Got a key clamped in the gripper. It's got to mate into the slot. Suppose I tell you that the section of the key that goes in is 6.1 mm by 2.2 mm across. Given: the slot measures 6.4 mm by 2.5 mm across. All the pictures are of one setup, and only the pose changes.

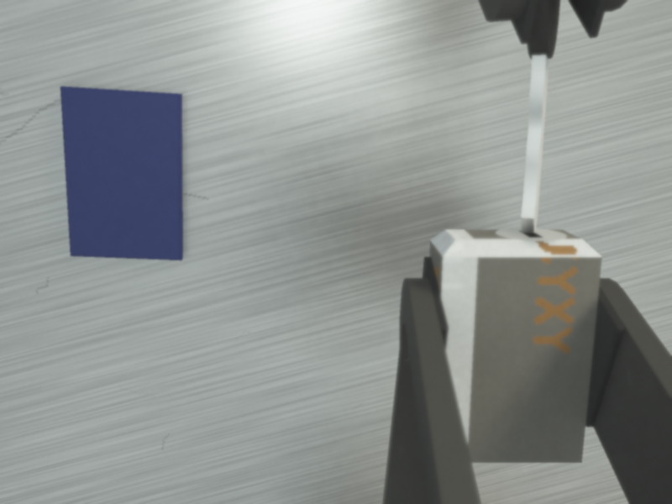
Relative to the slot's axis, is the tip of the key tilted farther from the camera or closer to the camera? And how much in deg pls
0°
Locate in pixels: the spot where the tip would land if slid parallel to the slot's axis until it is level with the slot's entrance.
[528, 232]
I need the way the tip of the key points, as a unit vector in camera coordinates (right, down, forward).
[0.00, 0.98, 0.22]

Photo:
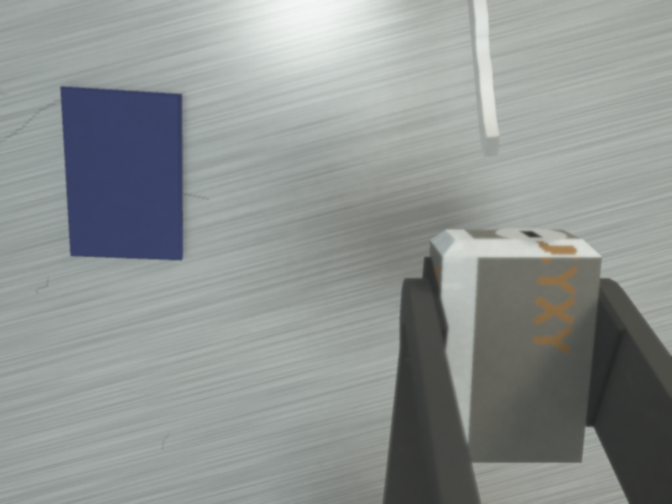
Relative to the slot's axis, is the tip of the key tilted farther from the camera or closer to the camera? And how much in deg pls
8° closer
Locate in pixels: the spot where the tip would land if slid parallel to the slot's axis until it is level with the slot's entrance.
[487, 229]
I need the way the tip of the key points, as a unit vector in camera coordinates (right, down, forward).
[0.10, 0.99, 0.04]

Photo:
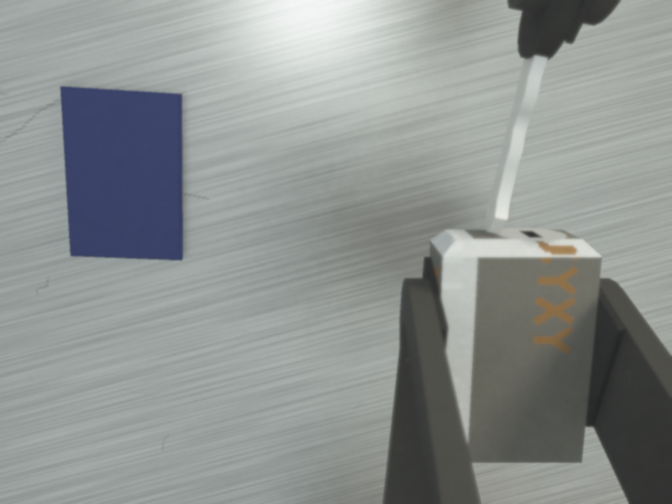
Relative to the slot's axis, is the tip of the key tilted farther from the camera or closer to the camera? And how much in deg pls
3° closer
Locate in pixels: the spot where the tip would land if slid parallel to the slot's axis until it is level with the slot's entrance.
[492, 234]
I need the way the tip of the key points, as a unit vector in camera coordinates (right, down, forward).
[-0.19, 0.96, 0.21]

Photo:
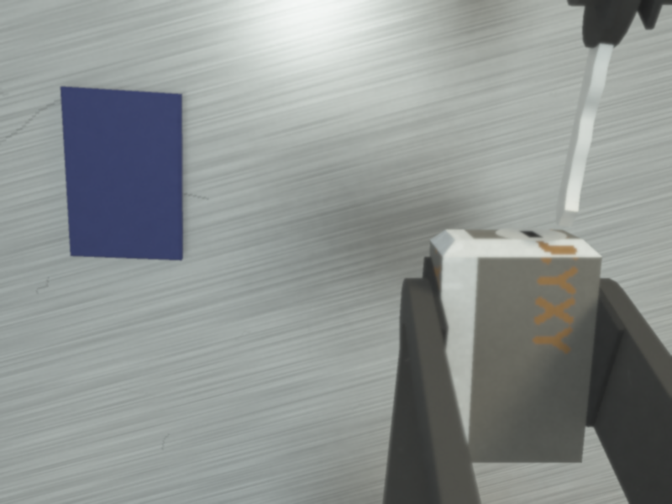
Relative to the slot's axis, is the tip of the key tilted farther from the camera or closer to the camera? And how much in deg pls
3° closer
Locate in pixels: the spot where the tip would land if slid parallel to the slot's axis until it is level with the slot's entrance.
[562, 235]
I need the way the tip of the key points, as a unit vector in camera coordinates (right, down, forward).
[-0.13, 0.97, 0.21]

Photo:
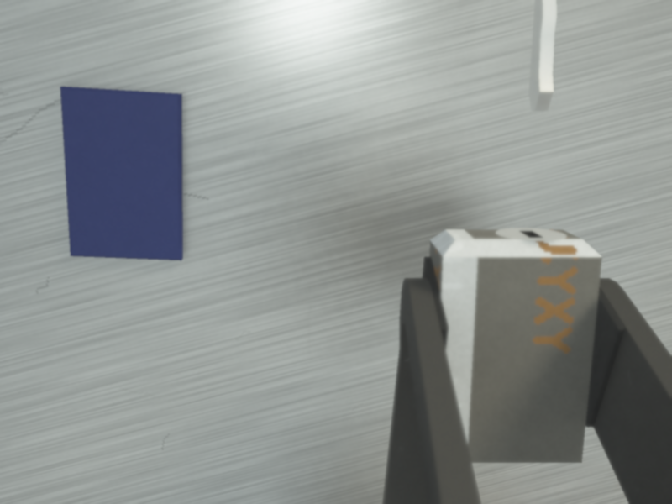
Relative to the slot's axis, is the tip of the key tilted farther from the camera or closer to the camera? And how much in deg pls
0°
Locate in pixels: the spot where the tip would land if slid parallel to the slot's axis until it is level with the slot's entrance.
[530, 234]
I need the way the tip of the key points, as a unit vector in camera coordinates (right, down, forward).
[0.00, 0.98, 0.22]

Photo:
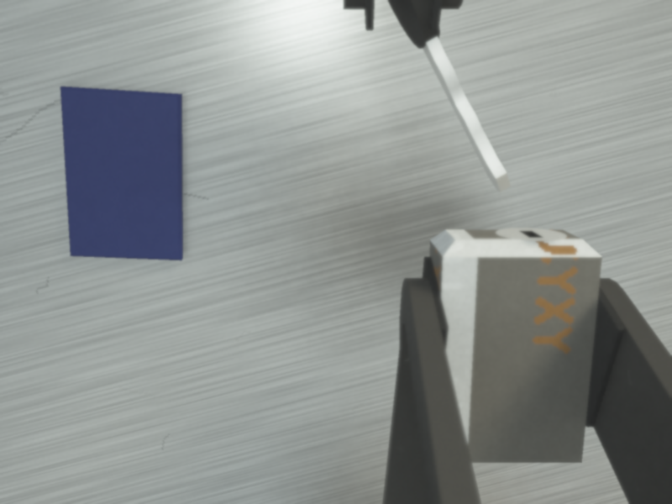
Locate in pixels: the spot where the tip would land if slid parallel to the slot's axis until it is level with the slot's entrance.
[501, 226]
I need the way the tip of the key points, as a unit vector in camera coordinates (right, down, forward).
[0.49, 0.86, 0.15]

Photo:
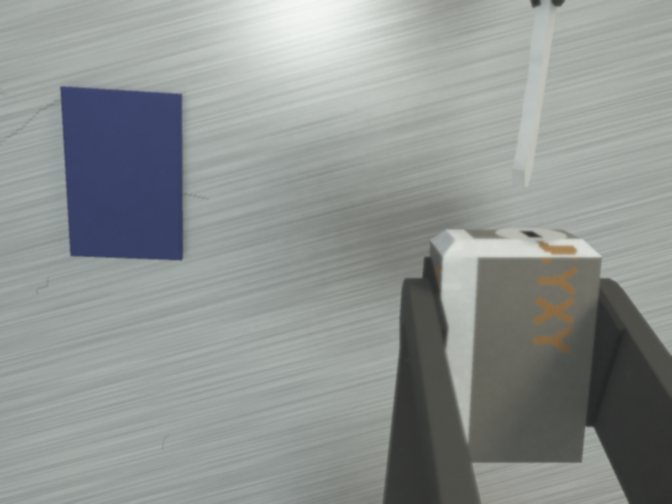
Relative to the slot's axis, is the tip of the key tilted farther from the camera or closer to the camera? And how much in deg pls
2° closer
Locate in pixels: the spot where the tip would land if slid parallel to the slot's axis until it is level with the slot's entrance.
[516, 234]
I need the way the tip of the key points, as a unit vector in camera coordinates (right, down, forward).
[-0.09, 0.98, 0.20]

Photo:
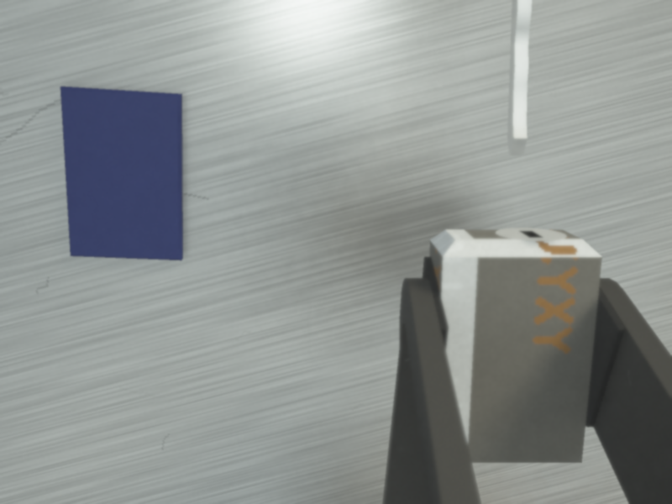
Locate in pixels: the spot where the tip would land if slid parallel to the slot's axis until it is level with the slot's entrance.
[511, 231]
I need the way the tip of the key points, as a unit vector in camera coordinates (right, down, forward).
[0.03, 0.98, 0.21]
